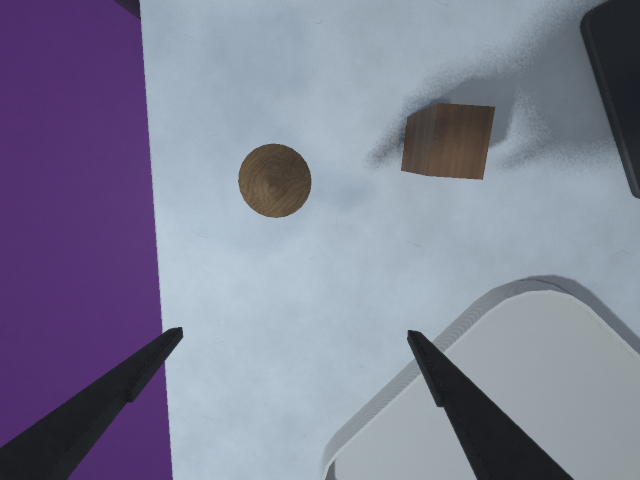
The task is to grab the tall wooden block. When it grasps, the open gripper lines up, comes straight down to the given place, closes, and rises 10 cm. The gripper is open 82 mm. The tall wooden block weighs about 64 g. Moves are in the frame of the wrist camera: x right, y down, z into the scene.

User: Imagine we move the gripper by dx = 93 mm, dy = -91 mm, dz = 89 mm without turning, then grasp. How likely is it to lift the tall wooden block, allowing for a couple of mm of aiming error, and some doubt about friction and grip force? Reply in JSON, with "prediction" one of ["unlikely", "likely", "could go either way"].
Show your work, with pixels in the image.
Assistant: Open fingertips: (389, 148) and (522, 149)
Their height above the table: 66 mm
Way in: clear.
The fingers overlap it by 10 mm from their tips.
Width at the pads: 33 mm
Once gripped, the pads press on it head-on.
Weight: about 64 g
Center of mass: (440, 144), 4 mm horizontally from the middle of where it's gripped
The pads can hold that.
Answer: {"prediction": "likely"}
